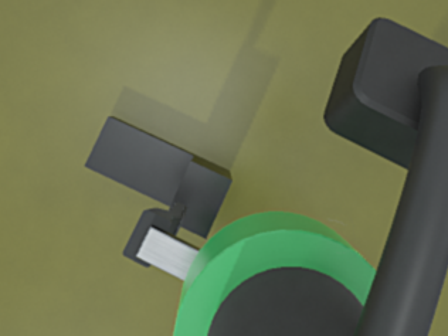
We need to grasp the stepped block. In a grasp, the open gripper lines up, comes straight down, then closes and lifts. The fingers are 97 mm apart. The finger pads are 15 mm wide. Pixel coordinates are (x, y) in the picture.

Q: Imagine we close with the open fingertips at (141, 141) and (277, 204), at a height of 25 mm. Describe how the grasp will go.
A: It's held firmly, and lifts cleanly.
